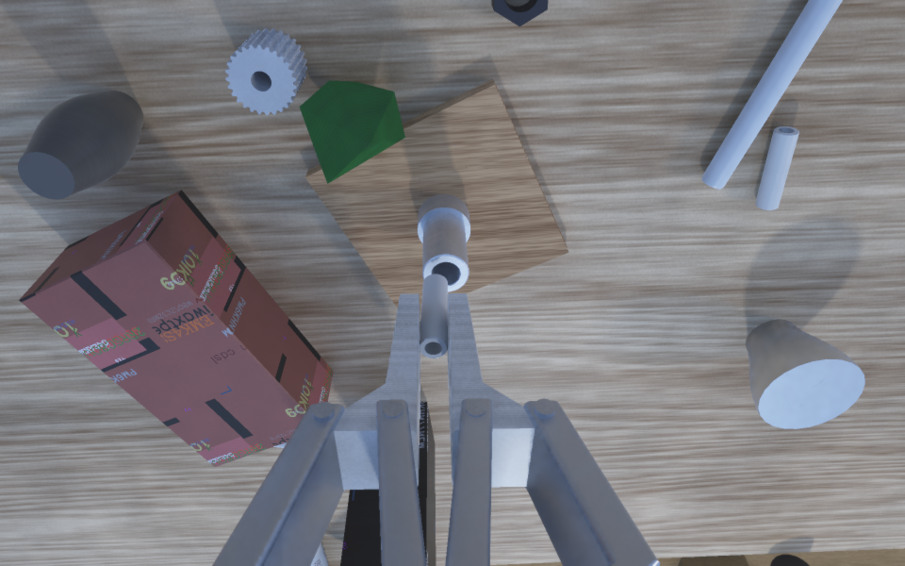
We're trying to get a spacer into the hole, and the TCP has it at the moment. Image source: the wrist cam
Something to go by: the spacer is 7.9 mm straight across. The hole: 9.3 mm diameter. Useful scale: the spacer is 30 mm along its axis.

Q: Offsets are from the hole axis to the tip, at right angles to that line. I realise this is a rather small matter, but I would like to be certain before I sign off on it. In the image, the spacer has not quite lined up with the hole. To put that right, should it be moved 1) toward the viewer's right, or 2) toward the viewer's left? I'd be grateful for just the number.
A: 1

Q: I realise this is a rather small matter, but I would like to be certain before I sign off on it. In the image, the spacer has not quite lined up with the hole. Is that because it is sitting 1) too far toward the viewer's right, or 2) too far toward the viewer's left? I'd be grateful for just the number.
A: 2

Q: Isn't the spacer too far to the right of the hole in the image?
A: No

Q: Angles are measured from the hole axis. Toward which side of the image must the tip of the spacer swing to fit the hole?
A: Left

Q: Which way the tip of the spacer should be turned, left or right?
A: It should be turned to the left.

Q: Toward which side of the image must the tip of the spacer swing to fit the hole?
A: Left

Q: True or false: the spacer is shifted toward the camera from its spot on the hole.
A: True

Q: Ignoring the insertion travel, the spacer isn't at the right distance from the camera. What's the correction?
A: Move it farther from the camera.

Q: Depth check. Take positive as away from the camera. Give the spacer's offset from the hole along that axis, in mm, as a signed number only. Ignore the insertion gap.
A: -1
